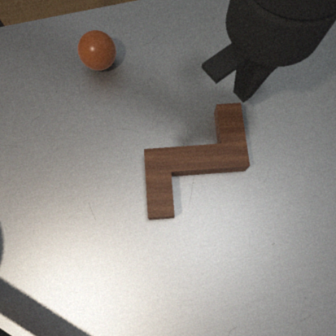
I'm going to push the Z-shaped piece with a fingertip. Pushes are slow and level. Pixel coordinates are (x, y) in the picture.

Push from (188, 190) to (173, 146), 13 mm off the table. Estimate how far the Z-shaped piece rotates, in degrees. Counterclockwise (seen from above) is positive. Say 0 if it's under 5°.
-30
